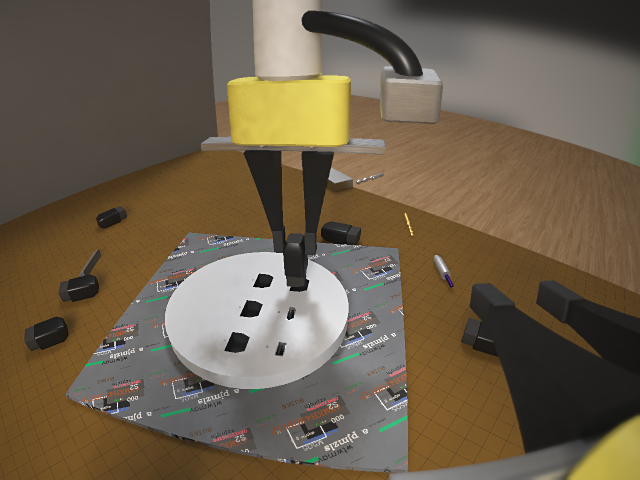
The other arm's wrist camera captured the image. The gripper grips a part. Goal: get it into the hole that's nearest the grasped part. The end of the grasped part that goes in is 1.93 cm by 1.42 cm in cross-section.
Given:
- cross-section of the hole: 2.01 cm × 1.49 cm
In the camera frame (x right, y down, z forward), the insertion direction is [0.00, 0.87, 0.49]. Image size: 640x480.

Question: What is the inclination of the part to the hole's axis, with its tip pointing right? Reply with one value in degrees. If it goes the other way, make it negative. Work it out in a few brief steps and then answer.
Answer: Tip at [297, 280]
30 mm back along its center line: [295, 251]
If it were straight, that would be at [295, 251]
The difference has a component of 0.3 px left
At about 1.22 px/mm, that's 0.3 / 1.22 = 0.2 mm
Its rear end leans asin(0.2 / 30) = 0° that way
=> 0
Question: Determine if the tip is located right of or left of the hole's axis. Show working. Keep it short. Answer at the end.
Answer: Tip at [297, 280], hole at [299, 284]
Gap along the axis ≈ 6.3 mm
Pushed straight in, it lands at [297, 286]
Its miss has a component of 2.6 px left
Scale that way ≈ 1.14 px/mm
Offset = 2.6 / 1.14 = 2.3 mm
=> left
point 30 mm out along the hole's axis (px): [298, 256]
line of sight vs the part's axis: 52 degrees
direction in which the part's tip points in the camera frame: [0.01, 0.87, 0.49]
